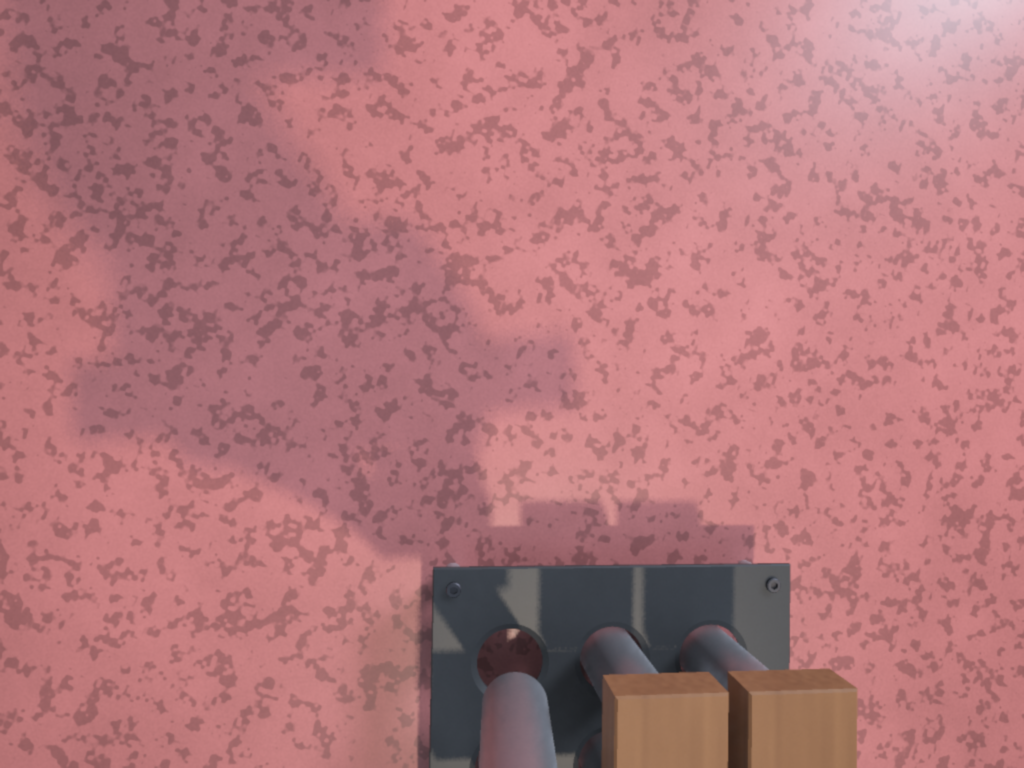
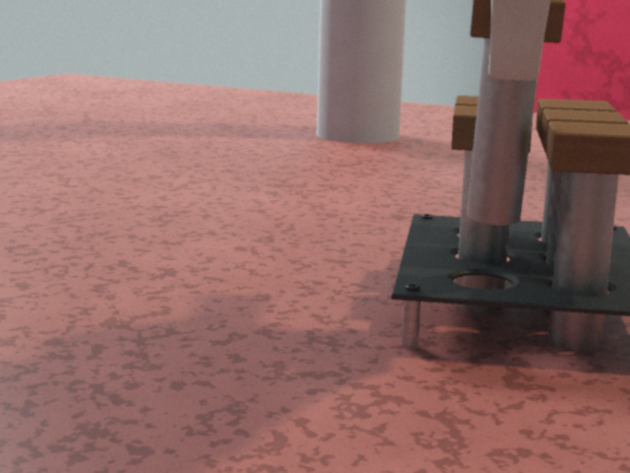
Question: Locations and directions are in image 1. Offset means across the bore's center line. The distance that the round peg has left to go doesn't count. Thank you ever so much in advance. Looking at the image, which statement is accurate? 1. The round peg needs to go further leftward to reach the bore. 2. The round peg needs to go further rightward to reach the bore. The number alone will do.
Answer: 2

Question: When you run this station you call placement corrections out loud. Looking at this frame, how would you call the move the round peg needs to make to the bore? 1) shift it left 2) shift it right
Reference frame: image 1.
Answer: 2

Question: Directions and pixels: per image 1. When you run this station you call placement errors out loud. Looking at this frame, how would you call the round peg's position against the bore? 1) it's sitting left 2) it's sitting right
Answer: 1

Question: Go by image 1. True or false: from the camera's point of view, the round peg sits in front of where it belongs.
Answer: False

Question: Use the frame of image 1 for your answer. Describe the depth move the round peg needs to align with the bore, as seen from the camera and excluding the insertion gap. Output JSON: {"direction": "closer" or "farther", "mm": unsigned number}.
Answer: {"direction": "closer", "mm": 1}

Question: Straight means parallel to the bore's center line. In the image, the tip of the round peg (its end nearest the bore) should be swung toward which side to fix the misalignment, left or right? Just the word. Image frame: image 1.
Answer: left

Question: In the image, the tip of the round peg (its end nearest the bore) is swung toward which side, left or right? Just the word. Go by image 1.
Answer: right

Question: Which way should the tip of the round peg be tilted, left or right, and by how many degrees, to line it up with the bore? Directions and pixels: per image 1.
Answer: Left, 5 degrees
